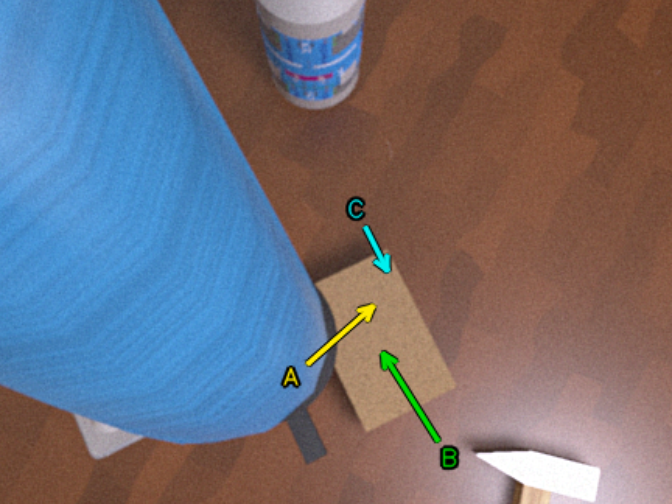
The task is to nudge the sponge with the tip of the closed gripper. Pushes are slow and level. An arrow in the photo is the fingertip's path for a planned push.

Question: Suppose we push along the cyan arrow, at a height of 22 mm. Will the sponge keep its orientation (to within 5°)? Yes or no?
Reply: No
